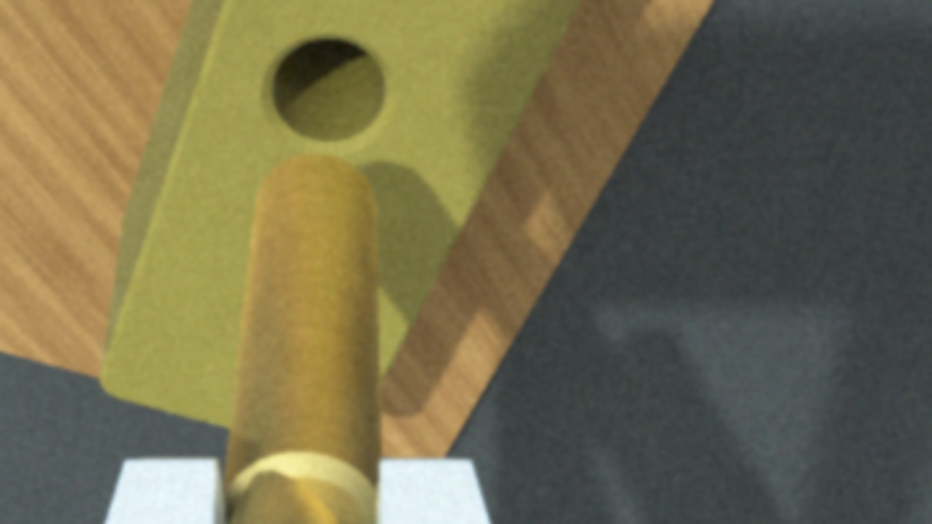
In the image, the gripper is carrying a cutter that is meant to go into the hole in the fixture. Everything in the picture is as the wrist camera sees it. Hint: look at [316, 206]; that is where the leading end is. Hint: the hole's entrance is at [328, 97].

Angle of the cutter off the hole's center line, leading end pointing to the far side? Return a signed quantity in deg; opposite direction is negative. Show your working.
If it were straight, the cutter would be seen about 35° from end-on
It's seen about 25° from end-on
Its rear end leans 35 - 25 = 10° to the near side, so its leading end points to the far side
Answer: 10
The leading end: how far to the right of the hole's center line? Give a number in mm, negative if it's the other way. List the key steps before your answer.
Leading end at [316, 206], hole at [328, 97]
Gap along the axis ≈ 15.9 mm
Pushed straight in, it lands at [317, 97]
Its miss has a component of 11.5 px left
Scale that way ≈ 11.5 px/mm
Offset = 11.5 / 11.5 = 1.0 mm
Answer: -1.0
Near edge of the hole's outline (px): [329, 43]
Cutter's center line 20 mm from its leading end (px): [310, 331]
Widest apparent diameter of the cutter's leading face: 97 px
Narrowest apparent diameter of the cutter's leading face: 90 px
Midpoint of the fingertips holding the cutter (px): [300, 502]
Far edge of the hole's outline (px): [328, 147]
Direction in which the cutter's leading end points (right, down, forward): [0.01, -0.65, 0.76]
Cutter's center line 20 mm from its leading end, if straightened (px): [314, 371]
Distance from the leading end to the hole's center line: 1.0 mm
